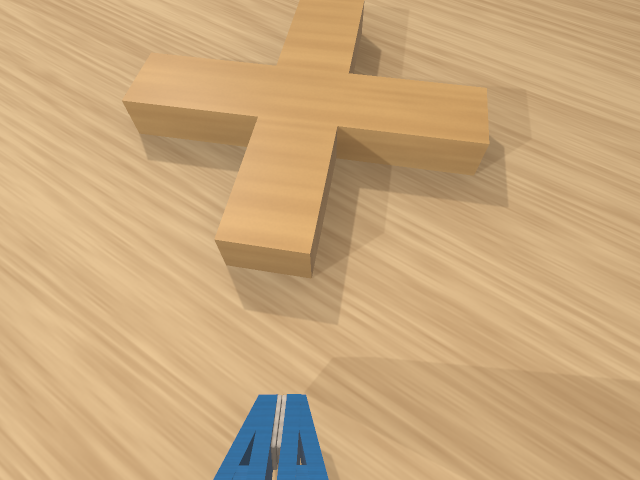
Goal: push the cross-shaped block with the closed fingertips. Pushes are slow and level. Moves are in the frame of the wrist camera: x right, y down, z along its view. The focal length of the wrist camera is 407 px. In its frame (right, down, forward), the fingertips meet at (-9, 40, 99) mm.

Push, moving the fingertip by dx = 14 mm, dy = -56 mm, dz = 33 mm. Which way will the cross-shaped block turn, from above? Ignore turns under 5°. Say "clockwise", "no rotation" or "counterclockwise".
counterclockwise

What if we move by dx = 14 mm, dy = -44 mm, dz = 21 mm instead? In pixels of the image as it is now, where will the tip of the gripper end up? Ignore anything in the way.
(337, 226)
